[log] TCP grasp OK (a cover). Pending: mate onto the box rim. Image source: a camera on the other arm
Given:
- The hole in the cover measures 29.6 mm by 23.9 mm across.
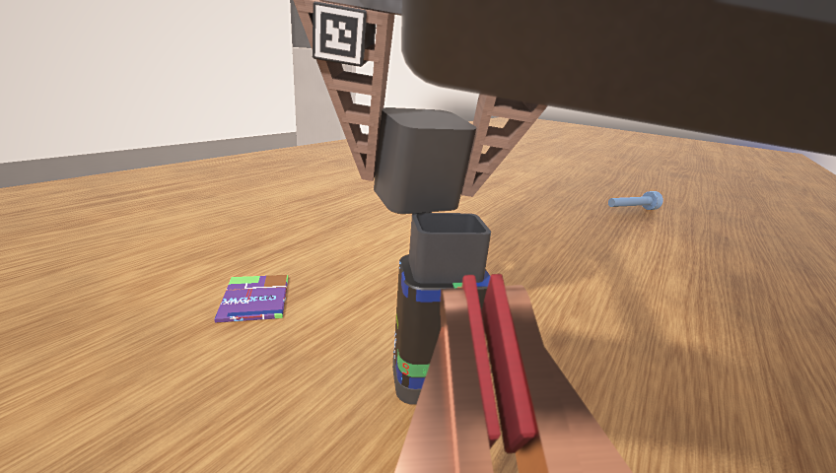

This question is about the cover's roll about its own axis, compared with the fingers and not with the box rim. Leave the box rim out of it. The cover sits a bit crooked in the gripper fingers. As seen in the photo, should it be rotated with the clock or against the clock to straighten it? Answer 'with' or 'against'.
with
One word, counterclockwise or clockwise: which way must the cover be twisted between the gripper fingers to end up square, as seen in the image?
clockwise
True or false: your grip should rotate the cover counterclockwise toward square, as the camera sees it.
False
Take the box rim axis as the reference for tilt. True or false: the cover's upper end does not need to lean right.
true
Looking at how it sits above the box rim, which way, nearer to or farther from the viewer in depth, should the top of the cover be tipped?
Away from the viewer
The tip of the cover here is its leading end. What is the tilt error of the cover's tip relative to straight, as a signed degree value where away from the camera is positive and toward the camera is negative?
+7°
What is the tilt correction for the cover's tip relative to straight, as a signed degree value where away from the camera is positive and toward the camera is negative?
-7°
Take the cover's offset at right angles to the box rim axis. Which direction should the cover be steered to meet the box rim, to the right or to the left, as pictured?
It should be steered to the right.
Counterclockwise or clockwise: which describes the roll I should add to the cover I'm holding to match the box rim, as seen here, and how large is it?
Clockwise, 17°.
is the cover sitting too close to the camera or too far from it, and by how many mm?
too far from the camera, 20.2 mm
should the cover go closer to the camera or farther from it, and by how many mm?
closer to the camera, 20.2 mm
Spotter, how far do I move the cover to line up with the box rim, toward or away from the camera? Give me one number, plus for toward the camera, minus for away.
+20.2 mm
